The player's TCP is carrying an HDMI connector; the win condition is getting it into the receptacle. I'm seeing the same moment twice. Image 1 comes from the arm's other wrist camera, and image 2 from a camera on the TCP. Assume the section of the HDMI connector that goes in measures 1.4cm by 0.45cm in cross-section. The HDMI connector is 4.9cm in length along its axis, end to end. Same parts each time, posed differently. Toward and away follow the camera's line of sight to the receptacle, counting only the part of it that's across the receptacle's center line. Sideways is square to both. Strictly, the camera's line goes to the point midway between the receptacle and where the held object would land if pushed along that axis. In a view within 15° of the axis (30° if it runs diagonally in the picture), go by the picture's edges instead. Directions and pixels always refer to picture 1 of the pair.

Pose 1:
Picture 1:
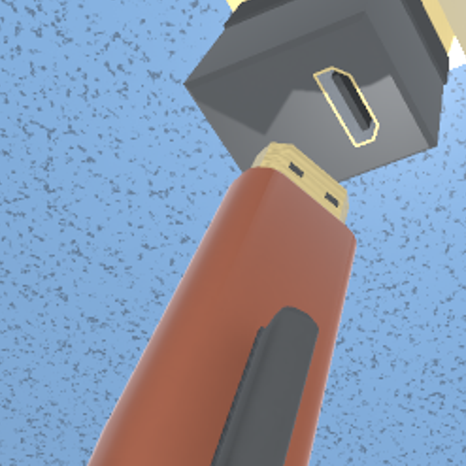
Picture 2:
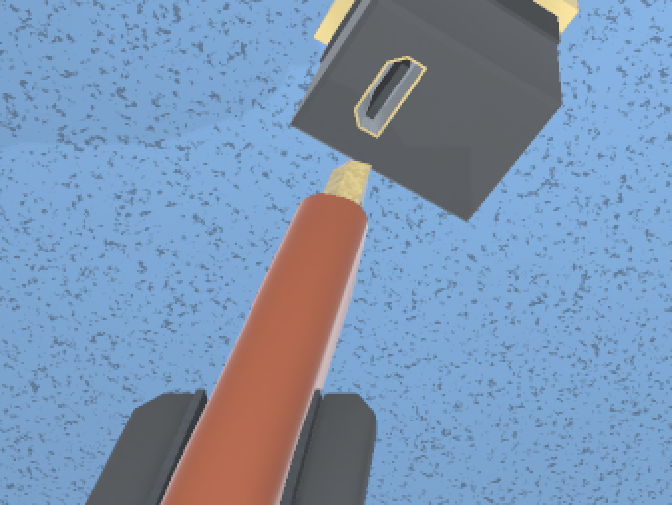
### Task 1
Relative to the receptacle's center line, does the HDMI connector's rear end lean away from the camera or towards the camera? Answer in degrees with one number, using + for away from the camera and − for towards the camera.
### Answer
-2

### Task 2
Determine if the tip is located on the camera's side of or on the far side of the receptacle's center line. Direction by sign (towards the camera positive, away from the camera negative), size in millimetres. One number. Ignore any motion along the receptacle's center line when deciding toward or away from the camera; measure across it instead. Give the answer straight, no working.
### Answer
2

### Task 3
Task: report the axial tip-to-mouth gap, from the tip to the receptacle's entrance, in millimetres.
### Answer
24 mm

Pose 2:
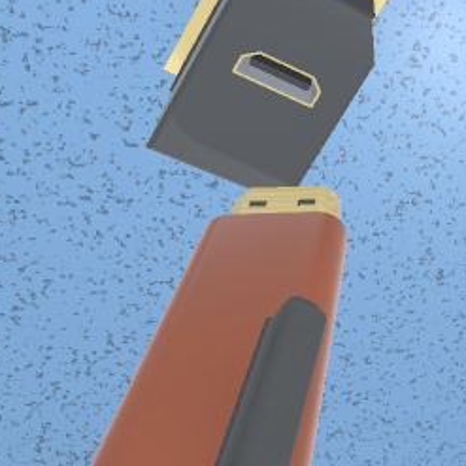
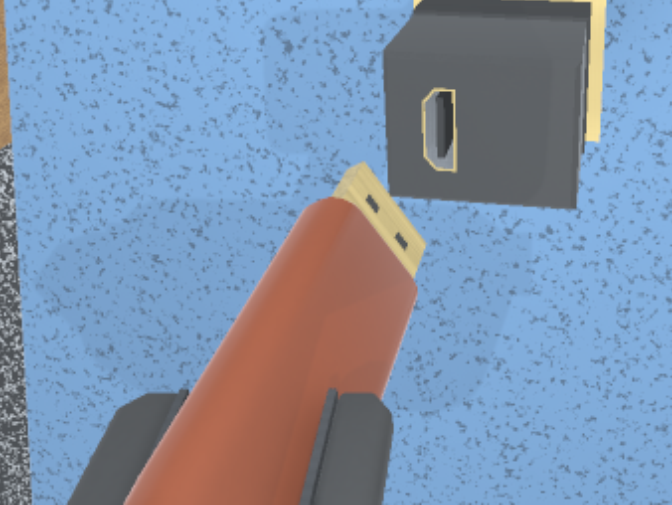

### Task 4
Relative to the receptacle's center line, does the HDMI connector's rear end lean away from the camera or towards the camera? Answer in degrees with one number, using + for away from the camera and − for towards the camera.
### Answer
-3

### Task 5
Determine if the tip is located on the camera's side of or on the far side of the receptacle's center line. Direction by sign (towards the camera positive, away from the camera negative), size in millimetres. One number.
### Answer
-1

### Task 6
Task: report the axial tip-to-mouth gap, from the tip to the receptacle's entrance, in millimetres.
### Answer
34 mm

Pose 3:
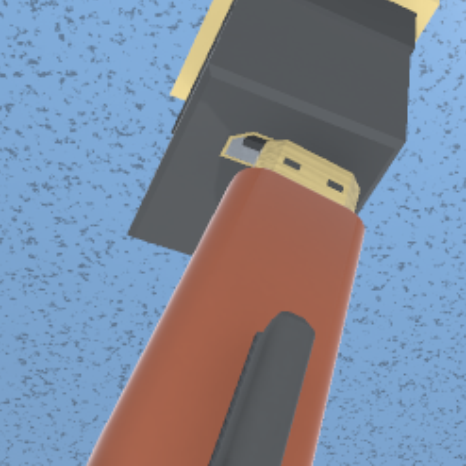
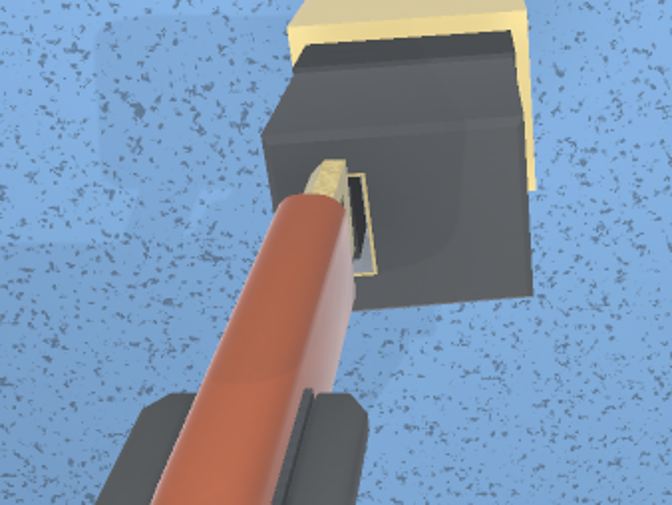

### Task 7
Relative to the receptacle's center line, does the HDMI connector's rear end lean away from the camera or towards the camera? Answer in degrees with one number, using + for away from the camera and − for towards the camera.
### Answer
-5

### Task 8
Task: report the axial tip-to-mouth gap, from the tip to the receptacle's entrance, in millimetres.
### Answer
1 mm

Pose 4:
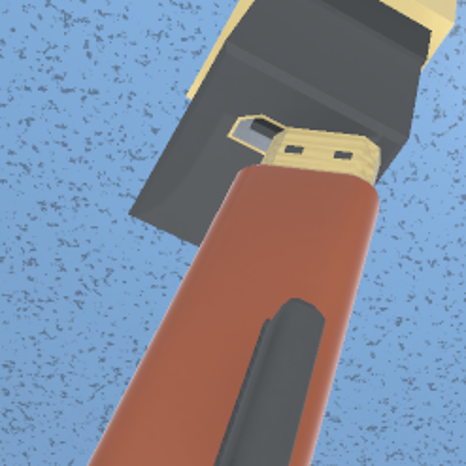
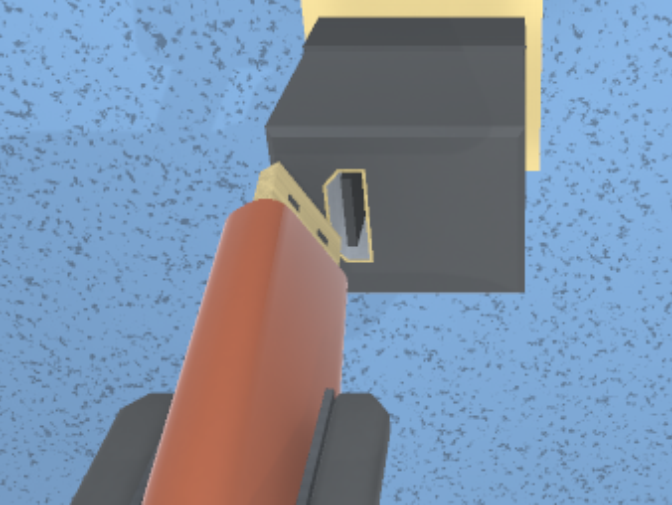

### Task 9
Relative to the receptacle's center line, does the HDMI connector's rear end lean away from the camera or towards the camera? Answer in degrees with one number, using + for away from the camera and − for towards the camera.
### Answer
8

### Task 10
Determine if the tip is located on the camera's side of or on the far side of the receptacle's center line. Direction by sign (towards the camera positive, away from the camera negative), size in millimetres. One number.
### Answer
5

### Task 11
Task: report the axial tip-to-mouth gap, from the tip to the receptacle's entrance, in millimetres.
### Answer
3 mm
